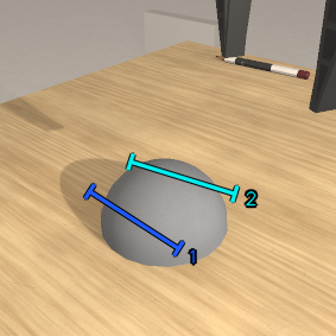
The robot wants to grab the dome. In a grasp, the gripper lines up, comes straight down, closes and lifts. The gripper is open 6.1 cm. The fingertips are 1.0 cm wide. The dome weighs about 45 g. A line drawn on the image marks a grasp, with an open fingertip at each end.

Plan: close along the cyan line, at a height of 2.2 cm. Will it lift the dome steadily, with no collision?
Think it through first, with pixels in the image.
Open fingertips: (130, 161) and (234, 194)
Way in: clear.
The fingers overlap it by 1.0 cm from their tips.
They meet a corner or a slope.
That's too steep for friction to hold.
Answer: No
